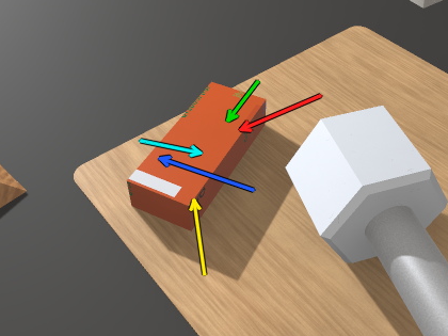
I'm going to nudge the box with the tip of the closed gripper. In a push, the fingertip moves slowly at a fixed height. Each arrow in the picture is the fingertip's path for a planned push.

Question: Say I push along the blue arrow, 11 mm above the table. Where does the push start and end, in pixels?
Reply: From [253, 189] to [160, 158]

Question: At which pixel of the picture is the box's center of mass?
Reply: [202, 150]

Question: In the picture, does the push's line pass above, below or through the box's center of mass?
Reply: Below it

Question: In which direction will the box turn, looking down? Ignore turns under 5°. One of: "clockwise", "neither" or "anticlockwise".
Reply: clockwise
